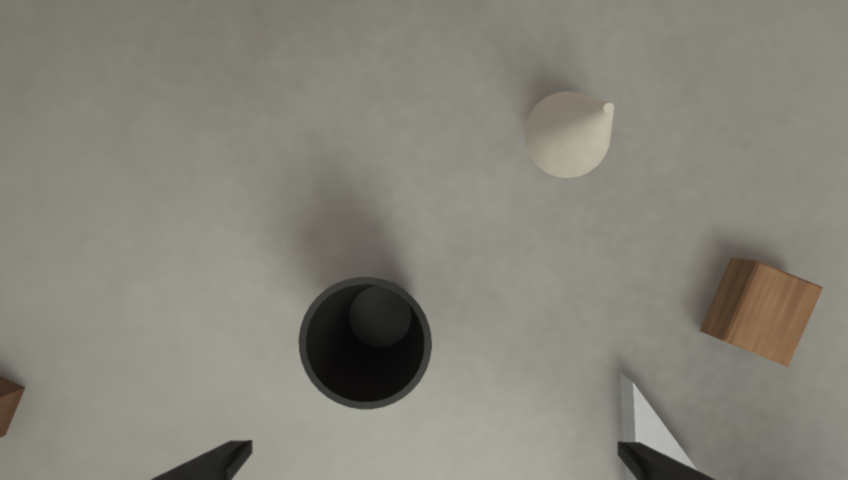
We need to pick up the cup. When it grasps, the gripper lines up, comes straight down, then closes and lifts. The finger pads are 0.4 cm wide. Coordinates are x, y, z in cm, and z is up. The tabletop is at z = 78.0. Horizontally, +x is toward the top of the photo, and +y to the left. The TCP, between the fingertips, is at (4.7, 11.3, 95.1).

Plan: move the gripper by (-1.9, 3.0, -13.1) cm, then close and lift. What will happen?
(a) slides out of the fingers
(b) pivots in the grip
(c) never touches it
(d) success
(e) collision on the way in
a

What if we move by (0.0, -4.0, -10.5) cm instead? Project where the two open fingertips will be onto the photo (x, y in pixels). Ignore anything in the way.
(406, 355) and (624, 356)

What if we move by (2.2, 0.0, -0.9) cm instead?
(262, 364) and (607, 364)

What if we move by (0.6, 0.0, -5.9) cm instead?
(302, 368) and (566, 369)
